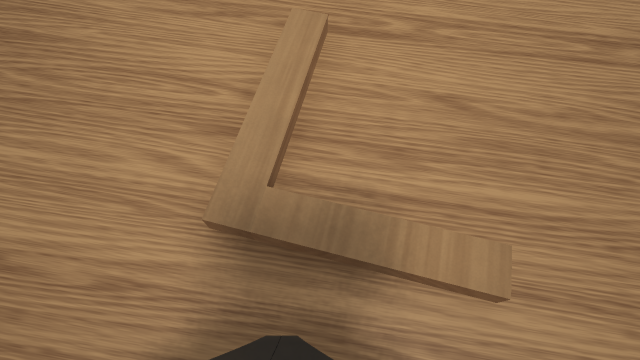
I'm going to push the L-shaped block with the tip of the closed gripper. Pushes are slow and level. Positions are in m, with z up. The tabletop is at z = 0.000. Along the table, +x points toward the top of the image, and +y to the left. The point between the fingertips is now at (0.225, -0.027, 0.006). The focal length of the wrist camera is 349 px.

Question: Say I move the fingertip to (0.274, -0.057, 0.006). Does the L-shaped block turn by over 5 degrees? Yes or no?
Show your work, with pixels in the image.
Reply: The push goes from (281, 342) to (356, 216).
In the image, it goes mostly up.
The center of mass is at (316, 161).
The push's line passes right of the center of mass.
Pushing up, right of the center of mass, turns it counterclockwise.
Answer: Yes

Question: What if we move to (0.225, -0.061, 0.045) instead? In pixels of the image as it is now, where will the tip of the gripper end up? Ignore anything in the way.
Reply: (395, 341)

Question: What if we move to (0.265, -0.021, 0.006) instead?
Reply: (272, 237)

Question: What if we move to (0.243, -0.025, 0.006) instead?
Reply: (279, 292)
